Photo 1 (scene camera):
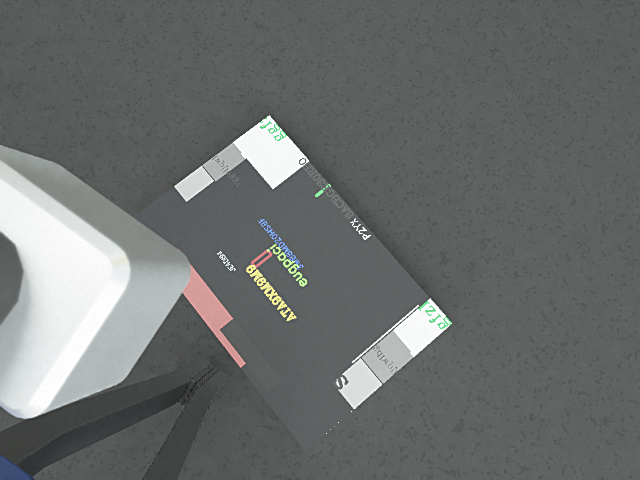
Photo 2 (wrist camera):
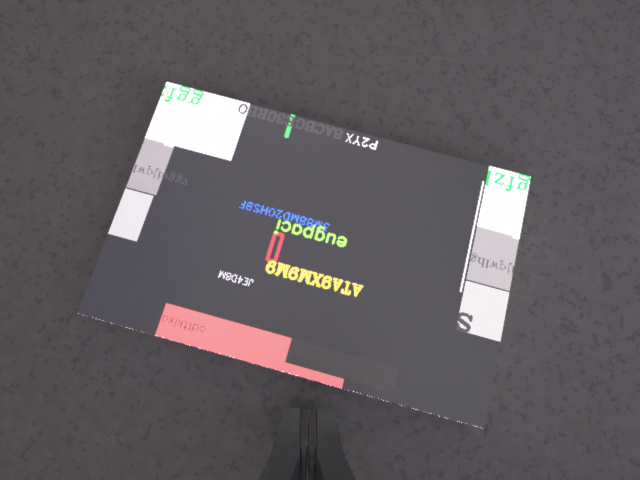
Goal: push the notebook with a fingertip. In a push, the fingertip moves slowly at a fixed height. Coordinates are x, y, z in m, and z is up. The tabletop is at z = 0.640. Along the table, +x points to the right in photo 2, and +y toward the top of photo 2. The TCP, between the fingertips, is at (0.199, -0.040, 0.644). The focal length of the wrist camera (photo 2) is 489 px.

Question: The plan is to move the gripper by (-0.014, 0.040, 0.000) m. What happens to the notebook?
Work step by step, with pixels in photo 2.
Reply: The push goes from (308, 426) to (269, 309).
In photo 2, it goes mostly up.
The center of mass is at (313, 245).
The push's line passes left of the center of mass.
Pushing up, left of the center of mass, turns it clockwise.
Answer: It slides, and turns clockwise by about 10° (seen from above).
